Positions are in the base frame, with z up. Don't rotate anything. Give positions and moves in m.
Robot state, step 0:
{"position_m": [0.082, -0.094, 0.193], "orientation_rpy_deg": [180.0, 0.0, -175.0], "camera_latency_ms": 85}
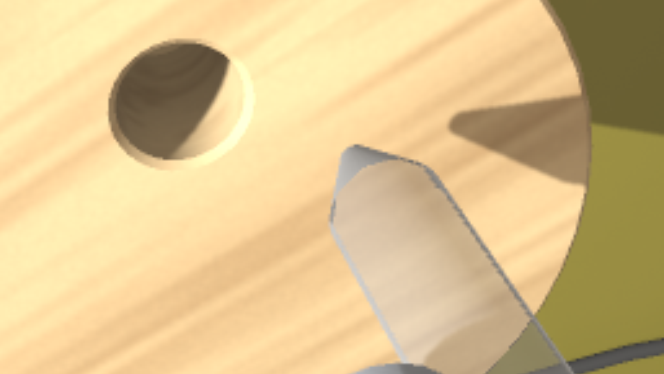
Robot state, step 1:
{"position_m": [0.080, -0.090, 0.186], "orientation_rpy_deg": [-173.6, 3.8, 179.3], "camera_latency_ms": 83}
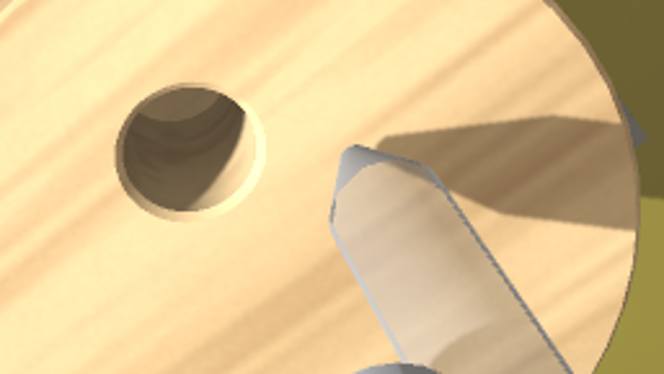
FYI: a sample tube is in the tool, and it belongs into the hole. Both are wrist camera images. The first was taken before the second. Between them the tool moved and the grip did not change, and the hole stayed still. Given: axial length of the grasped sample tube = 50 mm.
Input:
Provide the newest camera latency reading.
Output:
83 ms
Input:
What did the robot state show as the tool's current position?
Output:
[0.080, -0.090, 0.186]
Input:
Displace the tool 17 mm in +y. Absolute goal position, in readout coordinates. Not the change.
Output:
[0.080, -0.073, 0.186]
